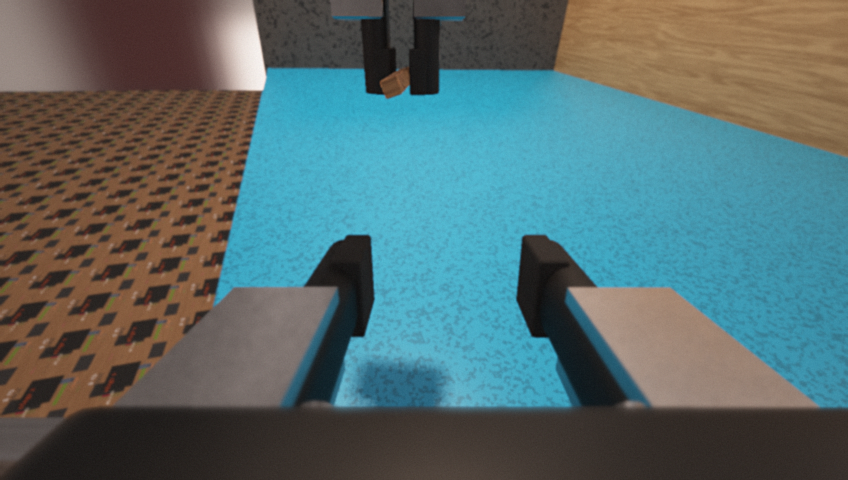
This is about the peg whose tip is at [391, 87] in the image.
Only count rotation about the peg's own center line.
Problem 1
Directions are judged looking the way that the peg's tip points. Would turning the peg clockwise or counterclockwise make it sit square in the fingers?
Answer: counterclockwise

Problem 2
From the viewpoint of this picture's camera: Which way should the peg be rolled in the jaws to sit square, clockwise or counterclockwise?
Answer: clockwise

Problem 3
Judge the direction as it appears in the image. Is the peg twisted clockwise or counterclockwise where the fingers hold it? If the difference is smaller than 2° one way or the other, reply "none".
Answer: counterclockwise

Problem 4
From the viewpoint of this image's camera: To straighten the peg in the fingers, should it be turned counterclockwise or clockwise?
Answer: clockwise
